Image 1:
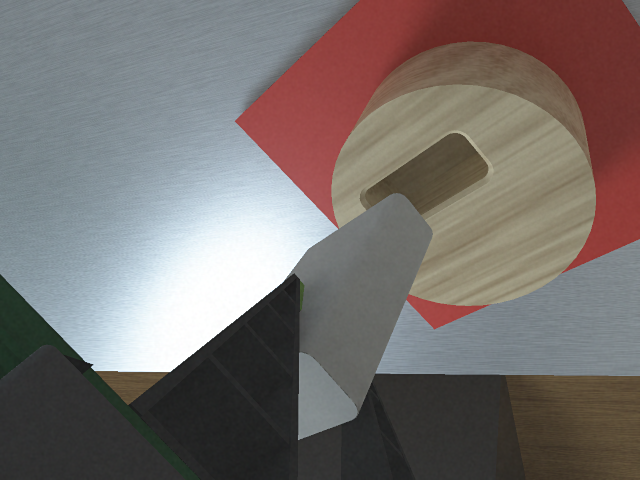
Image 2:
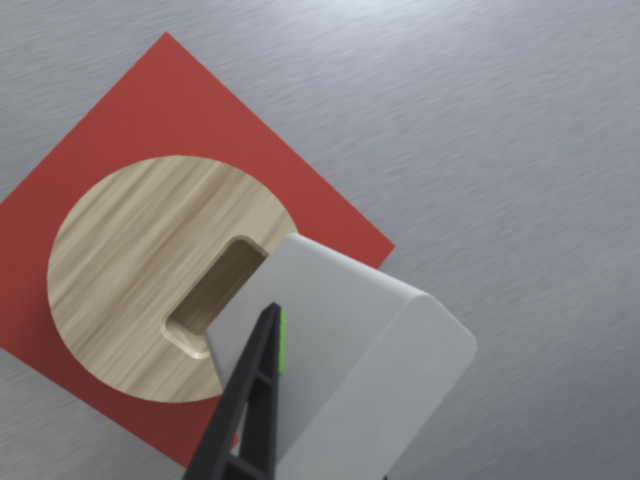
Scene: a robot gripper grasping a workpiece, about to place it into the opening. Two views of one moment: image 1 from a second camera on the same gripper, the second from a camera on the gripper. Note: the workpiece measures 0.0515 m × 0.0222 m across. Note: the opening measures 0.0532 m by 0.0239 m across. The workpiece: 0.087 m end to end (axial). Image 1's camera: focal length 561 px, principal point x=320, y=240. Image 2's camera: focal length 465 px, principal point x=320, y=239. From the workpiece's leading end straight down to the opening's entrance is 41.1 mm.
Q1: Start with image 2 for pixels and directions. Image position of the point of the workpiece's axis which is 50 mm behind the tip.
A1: x=313, y=348

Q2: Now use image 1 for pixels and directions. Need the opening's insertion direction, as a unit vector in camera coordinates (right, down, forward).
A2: [0.29, -0.57, 0.77]

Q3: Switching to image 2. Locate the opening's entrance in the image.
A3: x=221, y=296

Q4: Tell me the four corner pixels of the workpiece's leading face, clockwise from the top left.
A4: x=292, y=228, x=332, y=264, x=245, y=370, x=199, y=337

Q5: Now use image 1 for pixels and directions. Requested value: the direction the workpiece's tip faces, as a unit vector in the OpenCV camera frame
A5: [0.36, -0.48, 0.80]

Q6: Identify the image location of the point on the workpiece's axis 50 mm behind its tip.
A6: x=317, y=324

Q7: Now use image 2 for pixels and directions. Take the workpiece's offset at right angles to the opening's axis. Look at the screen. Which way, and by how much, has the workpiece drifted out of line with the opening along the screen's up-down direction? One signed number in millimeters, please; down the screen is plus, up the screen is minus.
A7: -6 mm

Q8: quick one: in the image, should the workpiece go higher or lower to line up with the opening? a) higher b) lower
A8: b

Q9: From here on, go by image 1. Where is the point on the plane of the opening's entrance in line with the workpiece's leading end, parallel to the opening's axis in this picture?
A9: x=387, y=190

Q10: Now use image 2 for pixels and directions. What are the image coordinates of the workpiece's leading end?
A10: x=268, y=299

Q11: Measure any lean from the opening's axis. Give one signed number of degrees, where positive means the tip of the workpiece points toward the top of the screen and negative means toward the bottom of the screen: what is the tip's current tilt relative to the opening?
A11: 5

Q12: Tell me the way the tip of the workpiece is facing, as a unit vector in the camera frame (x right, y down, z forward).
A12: [-0.35, -0.15, 0.92]

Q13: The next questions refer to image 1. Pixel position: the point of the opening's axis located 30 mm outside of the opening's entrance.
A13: x=411, y=224

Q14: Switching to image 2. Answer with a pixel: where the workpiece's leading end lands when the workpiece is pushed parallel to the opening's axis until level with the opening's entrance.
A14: x=253, y=282

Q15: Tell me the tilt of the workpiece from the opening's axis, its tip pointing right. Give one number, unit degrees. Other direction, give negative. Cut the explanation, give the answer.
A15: -5

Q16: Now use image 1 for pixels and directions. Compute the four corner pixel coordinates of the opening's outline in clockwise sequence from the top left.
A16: x=359, y=196, x=457, y=130, x=493, y=174, x=393, y=233

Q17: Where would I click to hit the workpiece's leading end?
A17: x=365, y=245

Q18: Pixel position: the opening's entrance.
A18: x=422, y=185

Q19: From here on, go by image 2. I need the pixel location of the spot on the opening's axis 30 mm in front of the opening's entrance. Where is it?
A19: x=226, y=311

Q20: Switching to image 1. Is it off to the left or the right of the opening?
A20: left

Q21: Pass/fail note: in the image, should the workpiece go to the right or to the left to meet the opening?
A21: To the right
